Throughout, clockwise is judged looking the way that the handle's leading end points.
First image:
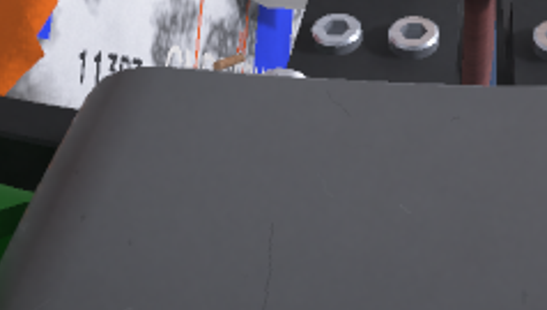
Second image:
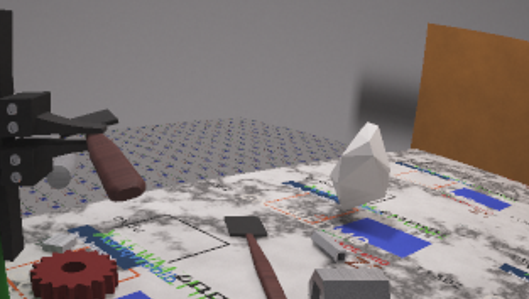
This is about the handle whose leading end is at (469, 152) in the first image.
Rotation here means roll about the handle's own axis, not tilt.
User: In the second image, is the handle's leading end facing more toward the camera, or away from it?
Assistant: toward
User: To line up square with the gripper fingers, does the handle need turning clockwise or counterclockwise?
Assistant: counterclockwise
